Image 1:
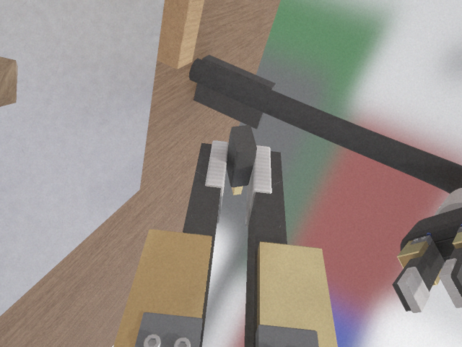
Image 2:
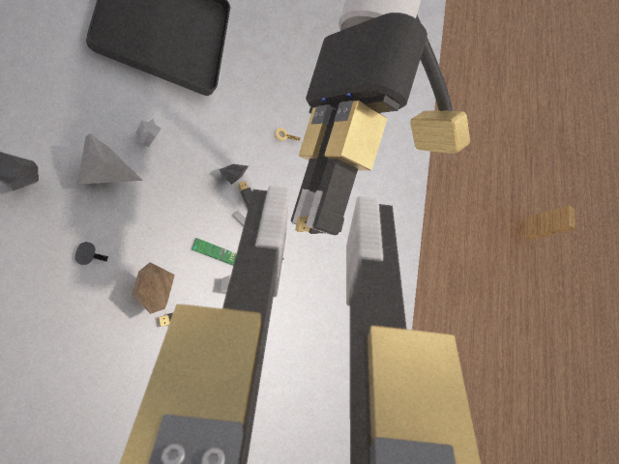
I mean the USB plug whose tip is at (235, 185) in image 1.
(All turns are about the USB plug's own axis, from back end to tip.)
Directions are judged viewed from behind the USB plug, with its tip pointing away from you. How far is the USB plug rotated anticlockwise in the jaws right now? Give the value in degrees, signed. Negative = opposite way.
16.4

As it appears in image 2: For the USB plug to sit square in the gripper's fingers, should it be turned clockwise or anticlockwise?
anticlockwise

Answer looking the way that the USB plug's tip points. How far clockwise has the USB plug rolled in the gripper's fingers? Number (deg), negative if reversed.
-16.4

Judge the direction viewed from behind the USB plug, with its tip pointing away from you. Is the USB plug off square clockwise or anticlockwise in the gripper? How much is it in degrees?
16.4 deg anticlockwise
